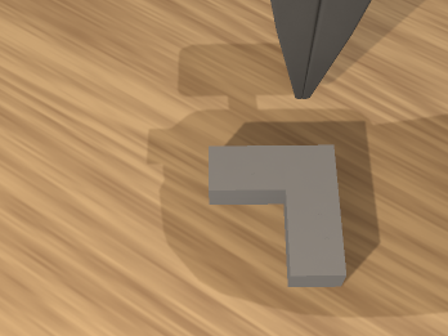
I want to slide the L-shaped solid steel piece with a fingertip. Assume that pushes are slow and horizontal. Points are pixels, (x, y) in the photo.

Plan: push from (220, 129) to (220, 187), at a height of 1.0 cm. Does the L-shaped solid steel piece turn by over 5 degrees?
Yes.

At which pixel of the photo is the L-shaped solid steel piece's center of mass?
(288, 200)
